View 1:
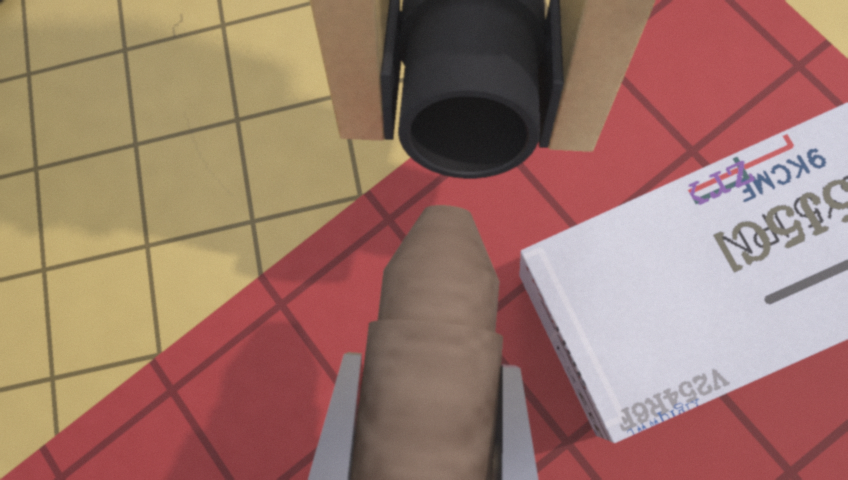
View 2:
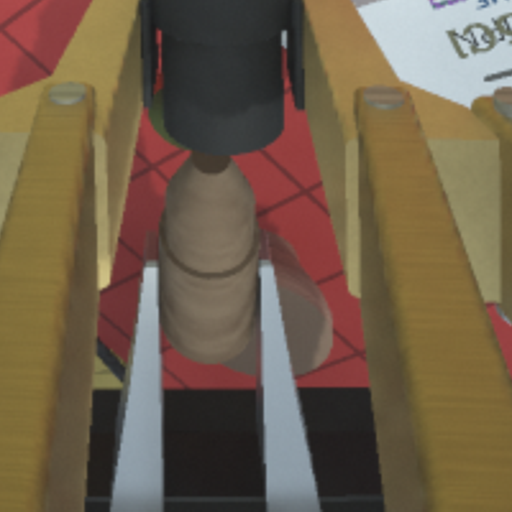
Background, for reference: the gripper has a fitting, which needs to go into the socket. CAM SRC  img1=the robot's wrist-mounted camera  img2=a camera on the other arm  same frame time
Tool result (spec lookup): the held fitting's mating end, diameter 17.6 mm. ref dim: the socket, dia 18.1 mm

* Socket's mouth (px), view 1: [468, 138]
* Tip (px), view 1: [447, 212]
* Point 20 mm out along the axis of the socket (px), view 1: [464, 248]
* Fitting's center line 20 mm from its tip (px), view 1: [434, 341]
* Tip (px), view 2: [210, 158]
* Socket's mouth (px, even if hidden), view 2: [223, 122]
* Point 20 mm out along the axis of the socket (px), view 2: [226, 230]
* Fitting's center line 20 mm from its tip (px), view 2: [208, 234]
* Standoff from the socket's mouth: 10.1 mm
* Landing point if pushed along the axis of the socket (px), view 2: [209, 105]
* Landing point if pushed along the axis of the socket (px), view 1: [450, 160]

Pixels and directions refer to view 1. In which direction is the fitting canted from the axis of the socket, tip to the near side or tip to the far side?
Near side

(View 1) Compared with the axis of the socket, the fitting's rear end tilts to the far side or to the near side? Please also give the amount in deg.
Far side, 18°

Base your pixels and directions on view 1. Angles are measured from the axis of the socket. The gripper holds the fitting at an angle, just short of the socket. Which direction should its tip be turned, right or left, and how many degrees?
Left, 3 degrees

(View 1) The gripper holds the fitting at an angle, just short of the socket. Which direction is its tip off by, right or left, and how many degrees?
Right, 3 degrees

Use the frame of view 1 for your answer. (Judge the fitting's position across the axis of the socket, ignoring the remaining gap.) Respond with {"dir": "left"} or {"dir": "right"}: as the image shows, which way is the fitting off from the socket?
{"dir": "left"}

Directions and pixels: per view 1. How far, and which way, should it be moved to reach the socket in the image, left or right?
2.7 mm right

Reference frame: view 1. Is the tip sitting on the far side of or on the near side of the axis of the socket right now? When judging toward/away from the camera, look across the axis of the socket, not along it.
Far side

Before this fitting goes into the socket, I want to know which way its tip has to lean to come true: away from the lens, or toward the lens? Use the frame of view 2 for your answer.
Away from the lens
